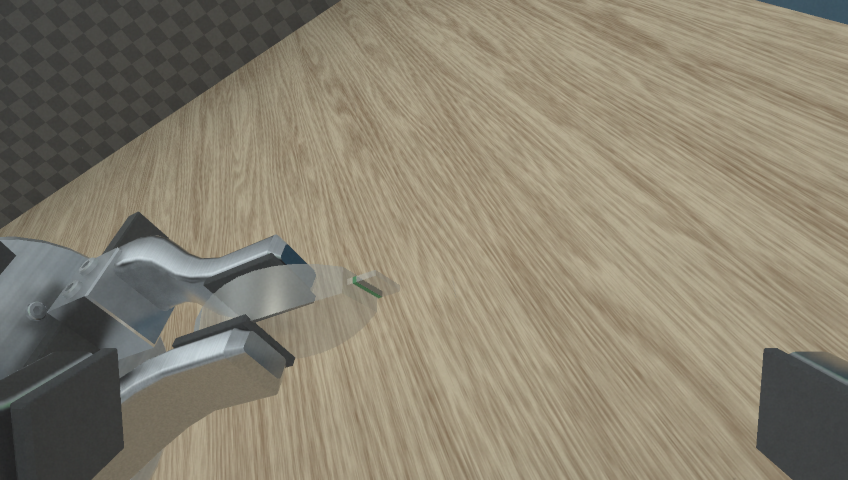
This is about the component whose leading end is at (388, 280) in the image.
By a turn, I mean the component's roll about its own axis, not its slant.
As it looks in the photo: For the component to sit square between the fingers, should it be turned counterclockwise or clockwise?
clockwise
